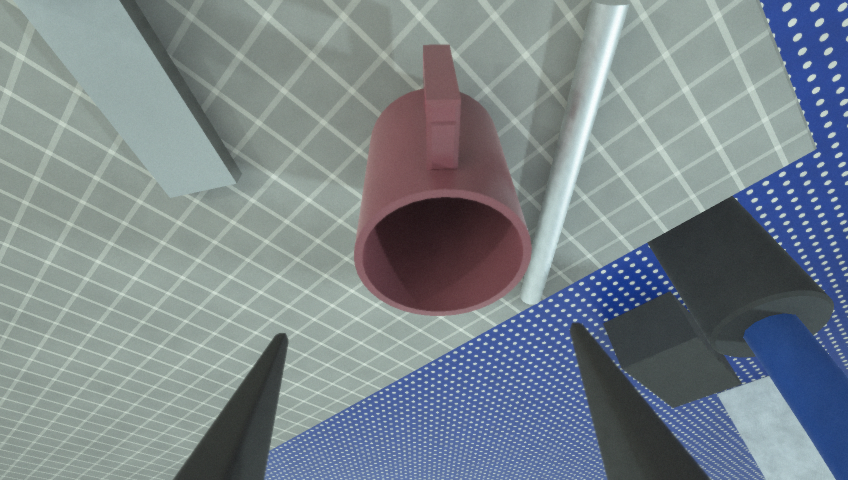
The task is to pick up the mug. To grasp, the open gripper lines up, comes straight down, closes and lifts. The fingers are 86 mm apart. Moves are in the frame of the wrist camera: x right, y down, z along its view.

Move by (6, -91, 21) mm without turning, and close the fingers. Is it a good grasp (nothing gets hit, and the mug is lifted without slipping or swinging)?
No

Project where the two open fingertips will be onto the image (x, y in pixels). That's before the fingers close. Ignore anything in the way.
(325, 66) and (567, 57)

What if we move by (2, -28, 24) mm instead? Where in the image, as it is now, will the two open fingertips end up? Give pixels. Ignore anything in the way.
(316, 244) and (554, 235)

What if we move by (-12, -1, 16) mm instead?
(265, 323) and (517, 314)

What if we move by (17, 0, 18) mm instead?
(353, 324) and (600, 315)

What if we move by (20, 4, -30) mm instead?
(331, 383) and (704, 370)
